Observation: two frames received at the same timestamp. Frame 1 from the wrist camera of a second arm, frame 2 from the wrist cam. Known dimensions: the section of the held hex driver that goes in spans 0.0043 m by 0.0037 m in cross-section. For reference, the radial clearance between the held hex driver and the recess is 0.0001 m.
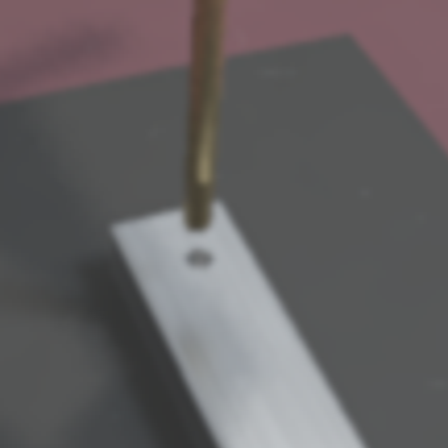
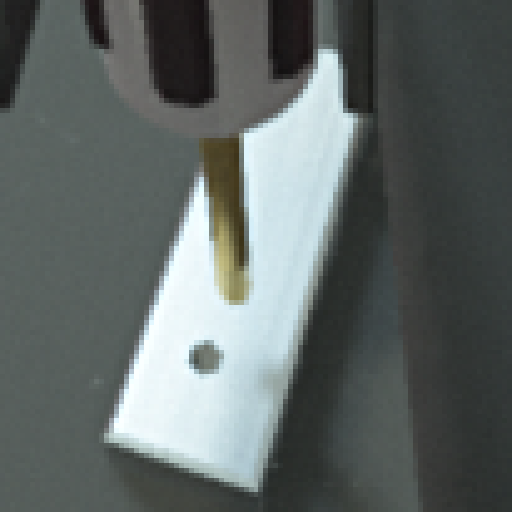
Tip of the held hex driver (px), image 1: (197, 224)
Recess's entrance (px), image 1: (199, 258)
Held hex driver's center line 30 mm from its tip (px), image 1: (207, 53)
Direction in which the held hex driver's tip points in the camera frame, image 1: [-0.02, 0.70, 0.71]
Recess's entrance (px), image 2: (205, 357)
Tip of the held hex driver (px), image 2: (234, 290)
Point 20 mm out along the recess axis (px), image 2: (195, 291)
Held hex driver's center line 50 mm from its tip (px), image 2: (214, 70)
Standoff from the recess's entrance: 11.8 mm
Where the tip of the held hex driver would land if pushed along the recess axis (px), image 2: (238, 328)
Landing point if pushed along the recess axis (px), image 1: (194, 282)
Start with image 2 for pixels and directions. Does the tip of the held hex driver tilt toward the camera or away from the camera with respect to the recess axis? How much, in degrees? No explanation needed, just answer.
0 deg
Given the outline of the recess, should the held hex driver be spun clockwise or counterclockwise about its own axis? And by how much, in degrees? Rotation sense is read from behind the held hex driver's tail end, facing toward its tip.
Unclear from this view: probably between 6 deg clockwise and 27 deg counterclockwise. I'd look again from closer, or from another side.
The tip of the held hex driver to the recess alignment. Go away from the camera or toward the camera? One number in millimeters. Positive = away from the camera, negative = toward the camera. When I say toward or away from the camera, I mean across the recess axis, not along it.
-2.9
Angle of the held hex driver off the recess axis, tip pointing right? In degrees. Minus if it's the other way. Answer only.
0
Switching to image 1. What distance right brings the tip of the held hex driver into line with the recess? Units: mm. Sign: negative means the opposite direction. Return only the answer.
0.6
